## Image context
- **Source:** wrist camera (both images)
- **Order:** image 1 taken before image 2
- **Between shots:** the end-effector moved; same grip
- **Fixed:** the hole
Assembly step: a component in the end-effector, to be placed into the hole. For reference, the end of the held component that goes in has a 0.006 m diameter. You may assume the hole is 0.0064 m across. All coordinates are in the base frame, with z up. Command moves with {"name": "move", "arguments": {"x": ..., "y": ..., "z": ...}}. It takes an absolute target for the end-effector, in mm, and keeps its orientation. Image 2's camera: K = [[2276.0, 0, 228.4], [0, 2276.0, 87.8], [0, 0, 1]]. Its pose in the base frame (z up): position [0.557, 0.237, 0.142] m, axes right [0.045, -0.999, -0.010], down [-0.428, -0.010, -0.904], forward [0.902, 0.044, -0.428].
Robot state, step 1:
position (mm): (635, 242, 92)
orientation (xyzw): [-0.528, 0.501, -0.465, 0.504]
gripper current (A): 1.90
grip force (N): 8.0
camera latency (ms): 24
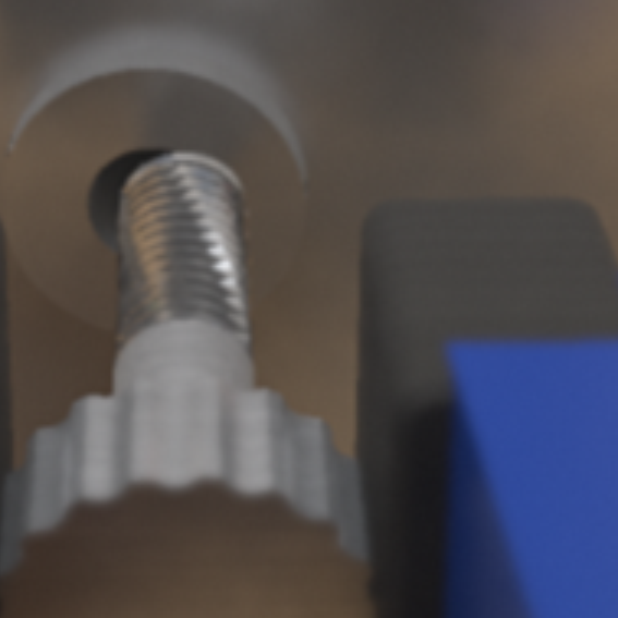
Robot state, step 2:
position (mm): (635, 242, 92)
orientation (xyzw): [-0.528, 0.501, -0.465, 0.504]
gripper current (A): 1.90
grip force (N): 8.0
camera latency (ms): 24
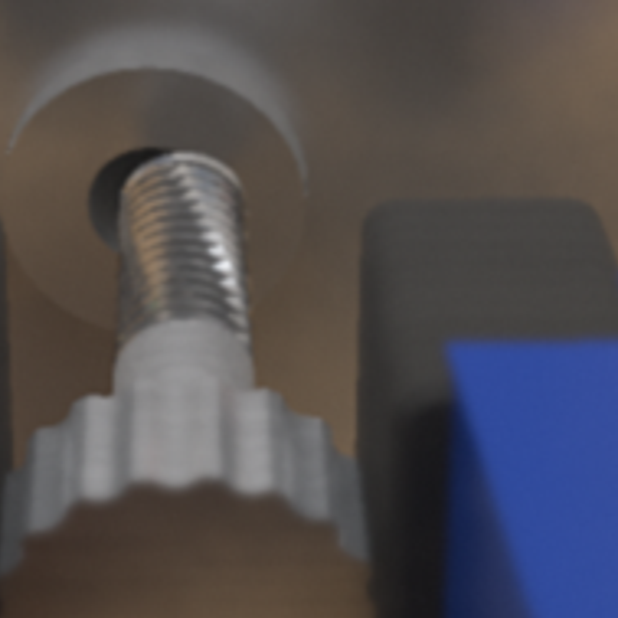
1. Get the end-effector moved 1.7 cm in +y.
{"name": "move", "arguments": {"x": 635, "y": 259, "z": 92}}
